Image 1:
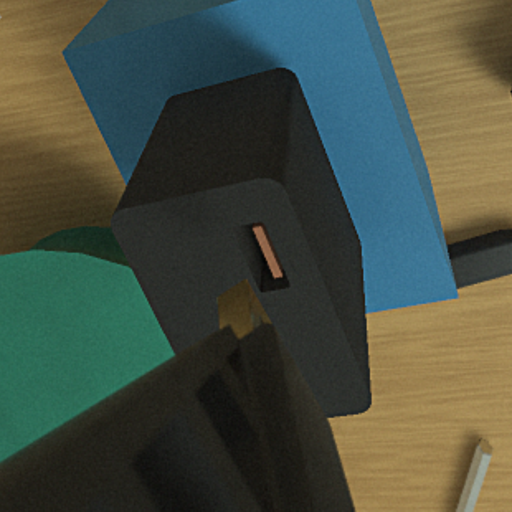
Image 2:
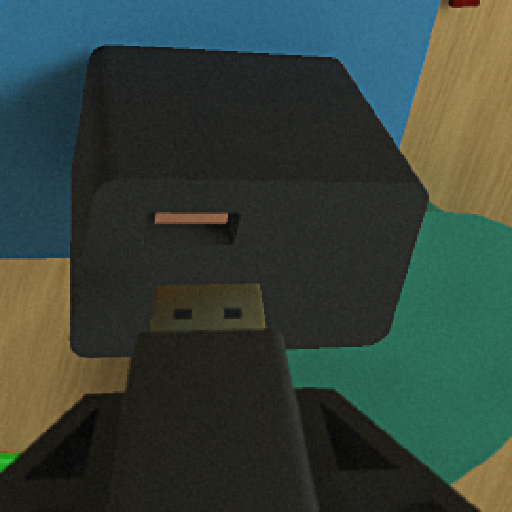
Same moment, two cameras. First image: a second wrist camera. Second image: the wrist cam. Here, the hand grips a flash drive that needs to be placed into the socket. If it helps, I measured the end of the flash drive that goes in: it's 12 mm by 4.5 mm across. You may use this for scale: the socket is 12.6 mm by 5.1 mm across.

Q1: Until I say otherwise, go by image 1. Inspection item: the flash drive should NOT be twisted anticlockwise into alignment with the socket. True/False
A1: True
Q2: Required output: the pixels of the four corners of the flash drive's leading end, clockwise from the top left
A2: (216, 296), (245, 276), (290, 355), (261, 375)
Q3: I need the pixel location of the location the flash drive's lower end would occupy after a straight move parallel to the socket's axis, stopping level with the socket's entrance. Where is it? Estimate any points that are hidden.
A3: (262, 257)
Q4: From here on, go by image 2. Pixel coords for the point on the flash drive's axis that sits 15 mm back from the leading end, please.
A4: (209, 401)
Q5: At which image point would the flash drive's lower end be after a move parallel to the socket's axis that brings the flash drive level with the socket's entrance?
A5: (191, 228)
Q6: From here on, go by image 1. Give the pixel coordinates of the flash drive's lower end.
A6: (253, 325)
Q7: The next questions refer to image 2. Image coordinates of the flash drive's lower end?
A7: (207, 304)
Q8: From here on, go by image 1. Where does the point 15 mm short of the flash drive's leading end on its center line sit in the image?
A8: (268, 418)
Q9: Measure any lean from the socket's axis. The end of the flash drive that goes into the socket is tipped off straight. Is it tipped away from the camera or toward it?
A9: away
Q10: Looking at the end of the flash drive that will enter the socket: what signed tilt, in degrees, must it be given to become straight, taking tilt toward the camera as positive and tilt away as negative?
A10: 21°
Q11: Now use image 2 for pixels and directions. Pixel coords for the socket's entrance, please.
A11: (191, 229)
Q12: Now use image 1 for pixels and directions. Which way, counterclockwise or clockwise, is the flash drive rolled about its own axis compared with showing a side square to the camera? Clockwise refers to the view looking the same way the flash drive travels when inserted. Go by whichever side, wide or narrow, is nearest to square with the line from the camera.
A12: counterclockwise
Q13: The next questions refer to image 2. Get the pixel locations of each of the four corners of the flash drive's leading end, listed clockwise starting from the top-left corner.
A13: (154, 284), (259, 282), (260, 324), (155, 327)
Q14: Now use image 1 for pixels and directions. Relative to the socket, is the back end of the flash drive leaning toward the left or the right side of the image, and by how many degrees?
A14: Toward the right side, 11 degrees
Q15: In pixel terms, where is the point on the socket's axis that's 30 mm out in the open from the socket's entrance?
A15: (228, 509)
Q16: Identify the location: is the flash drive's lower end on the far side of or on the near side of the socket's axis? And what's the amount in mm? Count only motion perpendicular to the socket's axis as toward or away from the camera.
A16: 0.0 mm
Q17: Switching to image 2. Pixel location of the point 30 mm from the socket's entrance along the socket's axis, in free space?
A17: (249, 511)
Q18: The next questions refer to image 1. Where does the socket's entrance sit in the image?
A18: (261, 258)
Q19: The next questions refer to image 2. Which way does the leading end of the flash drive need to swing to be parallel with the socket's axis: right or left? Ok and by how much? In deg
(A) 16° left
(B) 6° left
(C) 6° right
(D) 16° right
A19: B
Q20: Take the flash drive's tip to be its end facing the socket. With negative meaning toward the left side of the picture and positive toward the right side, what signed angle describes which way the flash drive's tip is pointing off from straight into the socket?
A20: +6°
